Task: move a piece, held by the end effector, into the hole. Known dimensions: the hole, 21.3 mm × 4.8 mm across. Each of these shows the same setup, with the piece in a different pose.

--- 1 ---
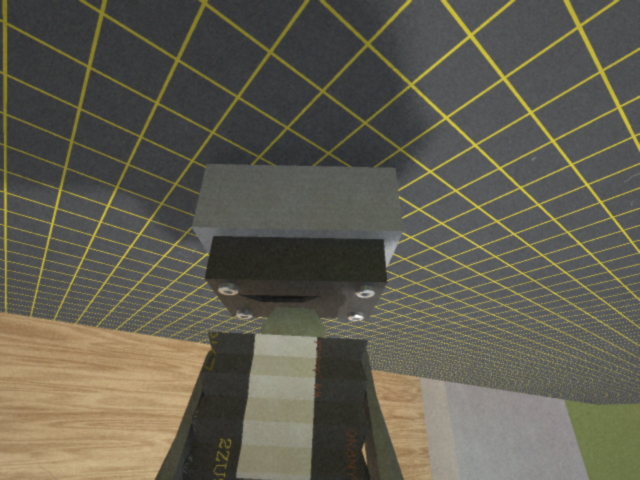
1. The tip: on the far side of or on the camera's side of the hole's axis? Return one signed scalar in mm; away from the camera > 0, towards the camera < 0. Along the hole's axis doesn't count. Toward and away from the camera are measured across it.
-1
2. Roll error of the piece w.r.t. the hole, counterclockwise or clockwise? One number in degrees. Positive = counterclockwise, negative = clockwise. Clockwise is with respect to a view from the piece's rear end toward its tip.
0
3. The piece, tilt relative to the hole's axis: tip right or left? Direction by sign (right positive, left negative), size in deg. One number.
2
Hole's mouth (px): [280, 299]
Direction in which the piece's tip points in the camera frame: [0.05, -0.88, 0.47]
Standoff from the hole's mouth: 3 mm

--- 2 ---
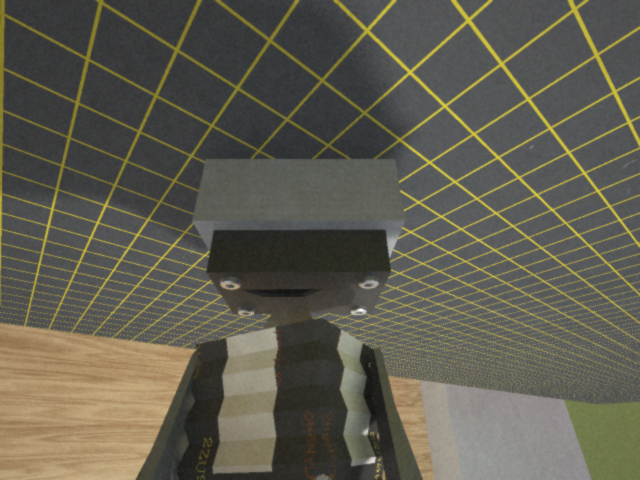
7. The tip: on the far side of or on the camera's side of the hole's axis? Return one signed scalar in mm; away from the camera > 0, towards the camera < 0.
2
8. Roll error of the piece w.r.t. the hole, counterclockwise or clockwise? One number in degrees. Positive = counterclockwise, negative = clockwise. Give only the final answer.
28
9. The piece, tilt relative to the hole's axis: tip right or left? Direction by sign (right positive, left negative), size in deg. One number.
-2
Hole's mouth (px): [283, 293]
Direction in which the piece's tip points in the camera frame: [-0.05, -0.84, 0.54]
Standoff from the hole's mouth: 5 mm

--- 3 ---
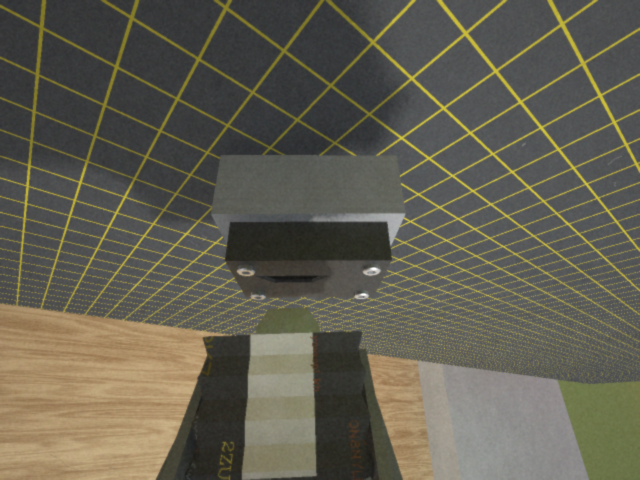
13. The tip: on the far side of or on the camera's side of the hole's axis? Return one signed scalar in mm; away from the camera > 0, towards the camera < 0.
-6
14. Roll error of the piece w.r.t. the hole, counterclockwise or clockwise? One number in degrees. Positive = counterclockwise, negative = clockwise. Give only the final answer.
0
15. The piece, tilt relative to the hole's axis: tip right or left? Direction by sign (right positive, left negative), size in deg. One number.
-1
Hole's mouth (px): [293, 279]
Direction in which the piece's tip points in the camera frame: [-0.04, -0.87, 0.48]
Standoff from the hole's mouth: 12 mm

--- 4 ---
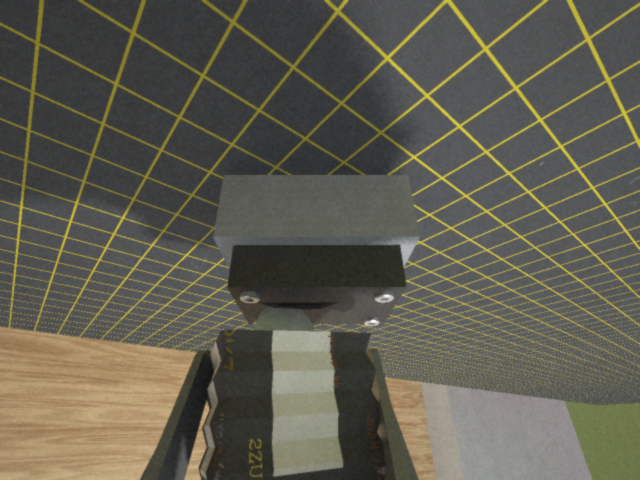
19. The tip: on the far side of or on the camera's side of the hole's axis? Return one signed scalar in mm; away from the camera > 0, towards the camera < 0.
-3
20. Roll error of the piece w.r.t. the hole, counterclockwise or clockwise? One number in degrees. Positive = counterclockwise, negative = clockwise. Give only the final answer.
-20
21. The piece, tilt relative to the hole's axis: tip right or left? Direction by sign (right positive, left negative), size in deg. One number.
-4
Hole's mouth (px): [299, 305]
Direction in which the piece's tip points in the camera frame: [-0.08, -0.86, 0.50]
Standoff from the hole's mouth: 2 mm

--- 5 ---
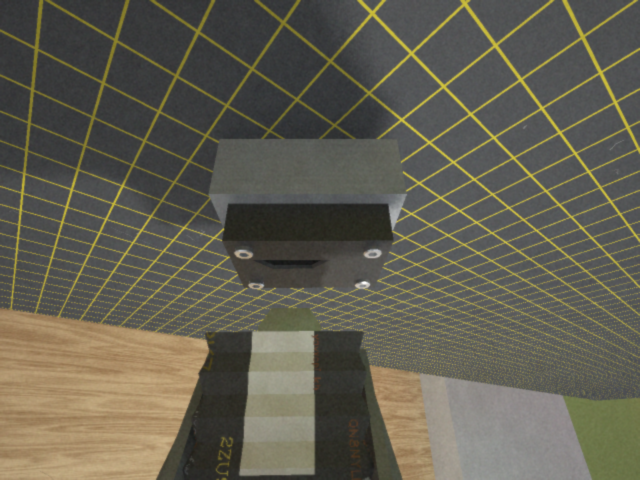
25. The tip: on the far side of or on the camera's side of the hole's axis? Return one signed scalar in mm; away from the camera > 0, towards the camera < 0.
0
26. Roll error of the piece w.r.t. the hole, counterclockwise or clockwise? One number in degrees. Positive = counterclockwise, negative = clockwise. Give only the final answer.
0
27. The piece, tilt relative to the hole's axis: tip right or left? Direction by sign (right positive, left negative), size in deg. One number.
0
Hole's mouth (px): [292, 264]
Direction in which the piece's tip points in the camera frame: [-0.01, -0.86, 0.51]
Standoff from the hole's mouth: 15 mm

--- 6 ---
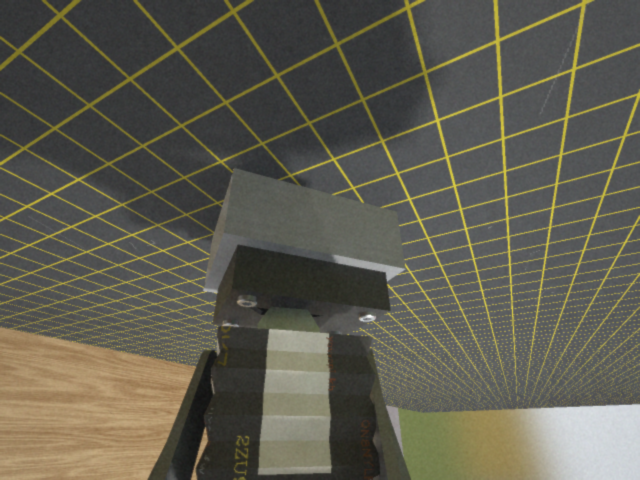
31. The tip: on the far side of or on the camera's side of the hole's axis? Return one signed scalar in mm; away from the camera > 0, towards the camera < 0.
-6
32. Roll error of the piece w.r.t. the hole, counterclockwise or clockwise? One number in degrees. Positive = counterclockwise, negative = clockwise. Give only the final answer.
8
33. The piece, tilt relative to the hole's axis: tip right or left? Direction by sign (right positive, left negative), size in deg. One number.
1
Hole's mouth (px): [283, 314]
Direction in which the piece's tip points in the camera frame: [0.00, -0.86, 0.52]
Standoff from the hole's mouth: 0 mm

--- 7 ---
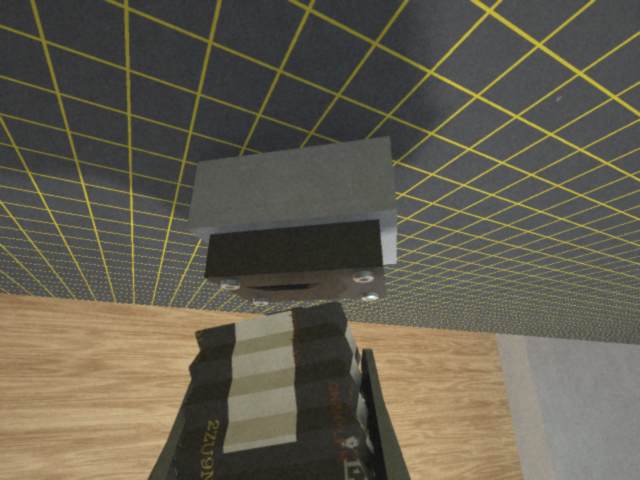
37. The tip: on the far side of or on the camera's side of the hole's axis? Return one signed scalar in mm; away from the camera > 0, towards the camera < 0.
3
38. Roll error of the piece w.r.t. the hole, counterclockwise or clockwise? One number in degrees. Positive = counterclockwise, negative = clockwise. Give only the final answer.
1
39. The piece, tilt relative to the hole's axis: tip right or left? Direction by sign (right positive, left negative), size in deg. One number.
-3
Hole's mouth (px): [285, 287]
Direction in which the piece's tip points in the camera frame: [-0.09, -0.72, 0.68]
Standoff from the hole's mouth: 7 mm

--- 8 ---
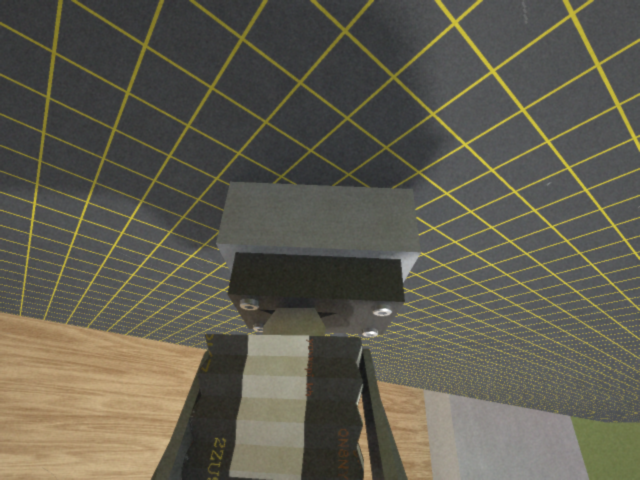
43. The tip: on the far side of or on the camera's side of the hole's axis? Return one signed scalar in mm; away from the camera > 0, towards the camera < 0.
-6
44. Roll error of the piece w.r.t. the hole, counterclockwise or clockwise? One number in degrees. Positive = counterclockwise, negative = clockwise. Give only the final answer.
7
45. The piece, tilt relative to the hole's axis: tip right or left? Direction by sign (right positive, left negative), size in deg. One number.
0
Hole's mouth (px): [298, 314]
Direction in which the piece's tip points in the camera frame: [0.04, -0.88, 0.47]
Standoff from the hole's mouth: 0 mm
